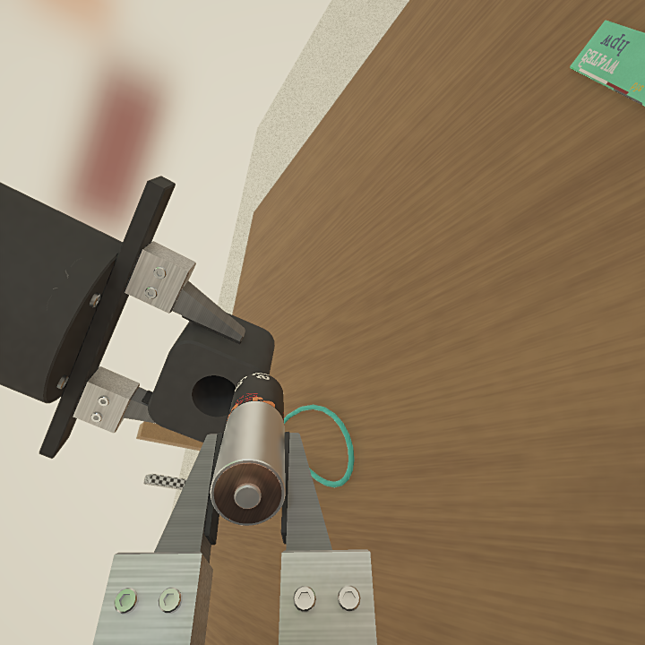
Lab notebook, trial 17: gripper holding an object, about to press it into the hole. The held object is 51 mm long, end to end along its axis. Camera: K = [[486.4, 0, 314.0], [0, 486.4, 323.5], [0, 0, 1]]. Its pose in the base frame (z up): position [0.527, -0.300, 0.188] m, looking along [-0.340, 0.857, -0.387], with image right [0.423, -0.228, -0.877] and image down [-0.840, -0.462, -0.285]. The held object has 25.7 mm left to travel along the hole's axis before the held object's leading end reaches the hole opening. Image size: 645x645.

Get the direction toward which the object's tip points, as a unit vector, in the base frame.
[-0.17, 0.95, -0.25]
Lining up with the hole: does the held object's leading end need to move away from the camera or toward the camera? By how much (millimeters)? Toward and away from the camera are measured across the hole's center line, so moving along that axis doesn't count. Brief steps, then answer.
Tip at (259, 396), hole at (215, 396)
Gap along the axis ≈ 25.7 mm
Pushed straight in, it lands at (267, 357)
Its miss has a component of 52.0 px toward the camera
Scale that way ≈ 2.55 px/mm
Offset = 52.0 / 2.55 = 20.4 mm
So: away, 20.4 mm
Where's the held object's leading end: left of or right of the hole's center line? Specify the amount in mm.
right, 13.1 mm
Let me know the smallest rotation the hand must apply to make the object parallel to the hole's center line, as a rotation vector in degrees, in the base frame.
[0, -2, -9]
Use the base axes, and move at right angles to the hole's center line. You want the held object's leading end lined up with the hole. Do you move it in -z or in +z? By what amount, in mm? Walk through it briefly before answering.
Move right ≈ -13.1 mm, along [0.12, -0.25, -0.96]
Move away from the camera ≈ 20.4 mm, along [-0.99, -0.03, -0.12]
z: -13.1 × -0.96 + 20.4 × -0.12 = 10.1 mm
So: +z, 10.1 mm
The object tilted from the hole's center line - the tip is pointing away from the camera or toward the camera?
away
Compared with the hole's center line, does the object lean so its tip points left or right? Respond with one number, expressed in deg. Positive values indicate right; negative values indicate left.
-1
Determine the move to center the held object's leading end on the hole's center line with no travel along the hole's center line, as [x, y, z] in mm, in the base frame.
[-21.8, 2.7, 10.1]
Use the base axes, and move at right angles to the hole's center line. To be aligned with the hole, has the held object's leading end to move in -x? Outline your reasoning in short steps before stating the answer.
Move right ≈ -13.1 mm, along [0.12, -0.25, -0.96]
Move away from the camera ≈ 20.4 mm, along [-0.99, -0.03, -0.12]
x: -13.1 × 0.12 + 20.4 × -0.99 = -21.8 mm
So: yes
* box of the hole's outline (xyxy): [191, 375, 239, 416]
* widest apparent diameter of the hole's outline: 48 px
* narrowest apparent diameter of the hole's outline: 41 px
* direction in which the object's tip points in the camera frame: [-0.07, -0.23, 0.97]
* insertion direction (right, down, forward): [0.00, -0.37, 0.93]
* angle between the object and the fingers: 37°
